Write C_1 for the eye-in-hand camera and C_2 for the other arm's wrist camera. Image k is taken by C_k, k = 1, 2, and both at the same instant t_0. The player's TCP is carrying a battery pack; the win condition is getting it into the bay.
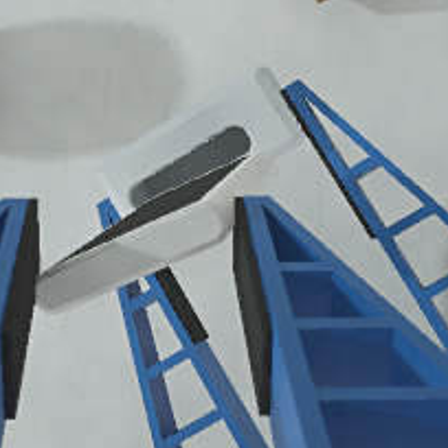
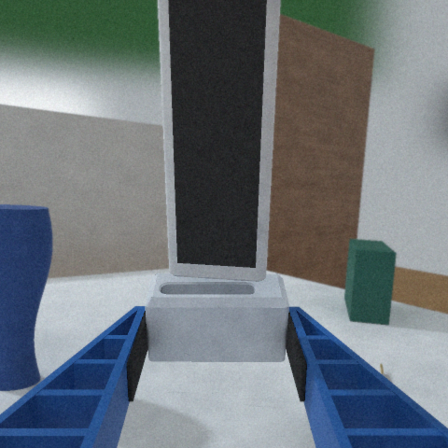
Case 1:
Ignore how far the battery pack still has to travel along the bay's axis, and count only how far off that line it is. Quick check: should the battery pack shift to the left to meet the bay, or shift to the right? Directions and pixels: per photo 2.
It should shift to the left.
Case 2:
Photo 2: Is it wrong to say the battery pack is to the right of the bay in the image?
No
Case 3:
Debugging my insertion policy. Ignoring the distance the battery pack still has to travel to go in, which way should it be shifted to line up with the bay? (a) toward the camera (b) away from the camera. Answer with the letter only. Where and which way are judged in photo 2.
b
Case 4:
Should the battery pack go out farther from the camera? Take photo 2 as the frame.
Yes
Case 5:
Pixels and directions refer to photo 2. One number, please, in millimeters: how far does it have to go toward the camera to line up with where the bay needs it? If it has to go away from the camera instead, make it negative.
-5.3 mm
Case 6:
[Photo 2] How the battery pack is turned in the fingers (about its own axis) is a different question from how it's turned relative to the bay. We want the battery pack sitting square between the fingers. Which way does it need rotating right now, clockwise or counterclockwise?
It needs rotating clockwise, by 25°.
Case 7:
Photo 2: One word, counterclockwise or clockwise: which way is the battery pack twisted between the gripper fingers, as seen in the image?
counterclockwise
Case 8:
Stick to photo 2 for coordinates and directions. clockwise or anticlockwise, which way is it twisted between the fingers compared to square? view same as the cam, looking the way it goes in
anticlockwise
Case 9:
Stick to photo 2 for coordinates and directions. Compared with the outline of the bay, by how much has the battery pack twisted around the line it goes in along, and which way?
Clockwise, 7°.
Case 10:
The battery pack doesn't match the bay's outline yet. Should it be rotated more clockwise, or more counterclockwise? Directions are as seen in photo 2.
It should be rotated more counterclockwise.
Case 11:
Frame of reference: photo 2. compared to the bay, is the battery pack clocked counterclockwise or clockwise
clockwise
